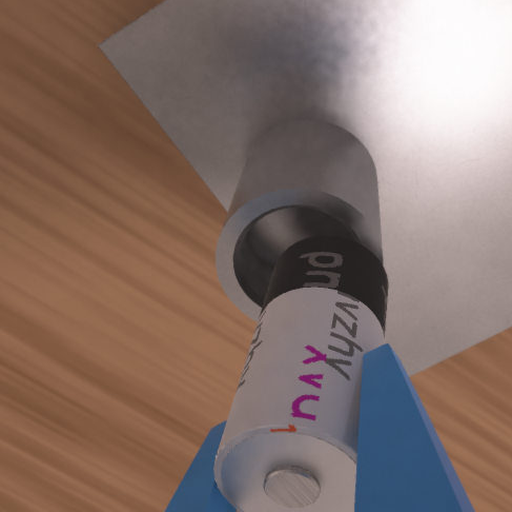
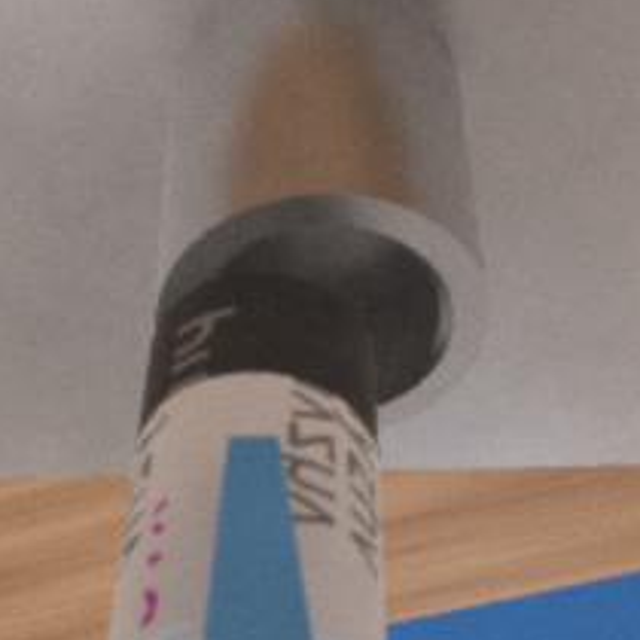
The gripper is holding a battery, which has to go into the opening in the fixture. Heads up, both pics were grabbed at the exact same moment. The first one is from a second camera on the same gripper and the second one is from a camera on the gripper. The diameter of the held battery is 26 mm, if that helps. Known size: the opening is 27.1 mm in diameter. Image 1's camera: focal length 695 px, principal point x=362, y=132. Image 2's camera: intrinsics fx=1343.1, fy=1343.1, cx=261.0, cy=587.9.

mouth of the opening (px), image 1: x=299, y=263
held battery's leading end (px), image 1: x=330, y=282
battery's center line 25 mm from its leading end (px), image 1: x=314, y=366
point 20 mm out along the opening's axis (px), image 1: x=291, y=319
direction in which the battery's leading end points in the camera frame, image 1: [0.08, -0.45, 0.89]
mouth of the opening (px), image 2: x=322, y=329
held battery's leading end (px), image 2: x=262, y=366
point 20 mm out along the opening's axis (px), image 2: x=326, y=464
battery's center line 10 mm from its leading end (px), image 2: x=259, y=423
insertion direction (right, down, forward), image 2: [0.00, -0.82, 0.57]
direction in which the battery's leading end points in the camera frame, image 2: [0.03, -0.74, 0.67]
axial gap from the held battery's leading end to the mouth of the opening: 1.7 mm
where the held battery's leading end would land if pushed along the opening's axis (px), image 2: x=262, y=355
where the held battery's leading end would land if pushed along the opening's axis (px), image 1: x=330, y=277

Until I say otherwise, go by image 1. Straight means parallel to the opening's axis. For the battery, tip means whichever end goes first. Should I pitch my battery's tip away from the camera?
Yes.

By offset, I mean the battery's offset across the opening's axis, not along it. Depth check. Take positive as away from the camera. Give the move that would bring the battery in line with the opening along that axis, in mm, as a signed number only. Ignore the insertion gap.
-3.0

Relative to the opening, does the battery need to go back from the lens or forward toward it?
Forward toward the lens, 3.0 mm.

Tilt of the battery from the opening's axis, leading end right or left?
right

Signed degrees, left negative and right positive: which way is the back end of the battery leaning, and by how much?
-4.7°

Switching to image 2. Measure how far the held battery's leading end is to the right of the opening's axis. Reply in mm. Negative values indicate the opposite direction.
-6.9

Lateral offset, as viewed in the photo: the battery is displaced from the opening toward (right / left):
Left
